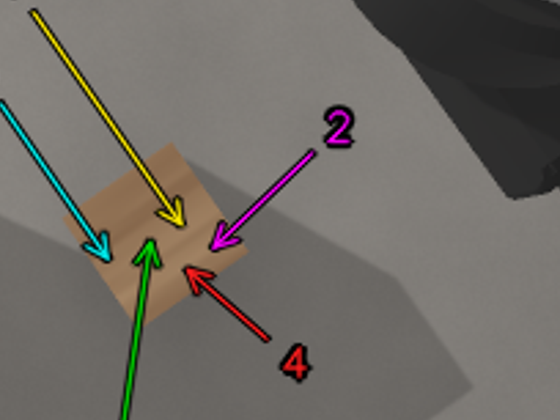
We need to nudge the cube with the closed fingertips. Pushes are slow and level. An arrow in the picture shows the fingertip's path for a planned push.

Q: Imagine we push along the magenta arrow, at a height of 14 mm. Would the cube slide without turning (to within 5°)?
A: No.
